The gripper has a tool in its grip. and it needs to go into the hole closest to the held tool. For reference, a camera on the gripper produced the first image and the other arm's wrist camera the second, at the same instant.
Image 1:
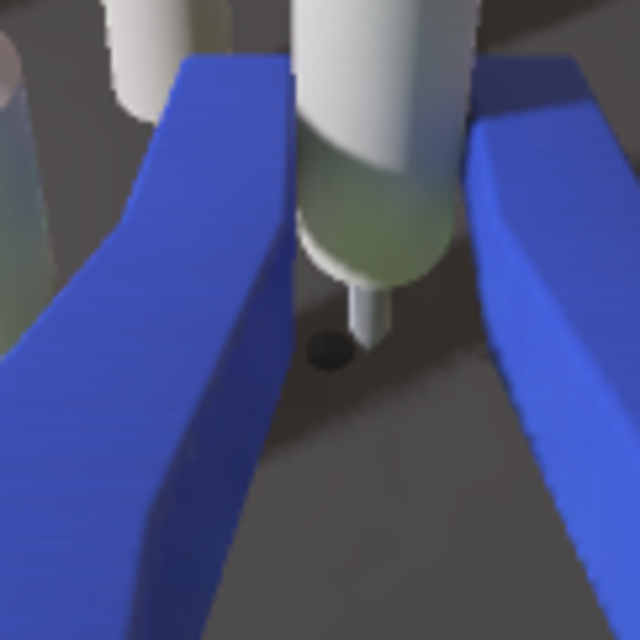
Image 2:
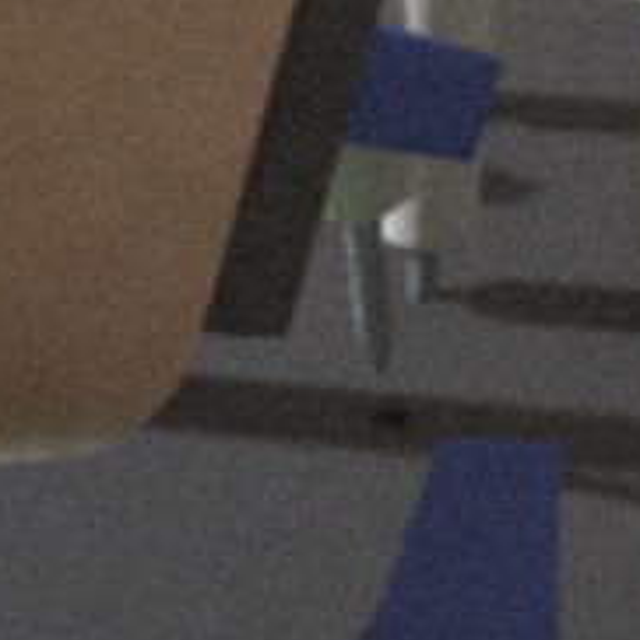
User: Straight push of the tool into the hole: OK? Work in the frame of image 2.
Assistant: No. Tilt the tool's top 7° right and 11° to the far side, pivoting on its tip. Move the tool 1.2 mm right and 7.4 mm to the far side. Then guide it straight in.
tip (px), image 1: [368, 348]
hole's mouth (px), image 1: [329, 350]
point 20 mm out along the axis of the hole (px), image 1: [326, 205]
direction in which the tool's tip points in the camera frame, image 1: [0.00, 0.59, 0.81]
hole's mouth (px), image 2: [390, 418]
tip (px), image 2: [381, 374]
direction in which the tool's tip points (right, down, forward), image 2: [0.03, 0.79, 0.62]
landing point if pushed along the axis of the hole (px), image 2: [377, 453]
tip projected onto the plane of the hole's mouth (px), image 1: [368, 412]

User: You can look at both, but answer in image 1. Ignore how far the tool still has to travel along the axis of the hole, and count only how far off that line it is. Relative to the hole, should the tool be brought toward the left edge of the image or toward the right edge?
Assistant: It should be brought toward the left edge.

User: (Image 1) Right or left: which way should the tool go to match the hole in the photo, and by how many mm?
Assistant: Left, 3.4 mm

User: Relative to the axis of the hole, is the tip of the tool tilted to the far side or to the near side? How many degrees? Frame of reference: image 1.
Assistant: 13° to the far side

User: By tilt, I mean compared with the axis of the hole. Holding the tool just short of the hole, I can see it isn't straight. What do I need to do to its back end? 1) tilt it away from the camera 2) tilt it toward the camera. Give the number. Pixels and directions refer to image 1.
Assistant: 1

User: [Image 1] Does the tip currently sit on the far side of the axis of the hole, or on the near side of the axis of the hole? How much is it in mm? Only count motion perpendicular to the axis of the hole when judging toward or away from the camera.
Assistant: 6.6 mm to the near side
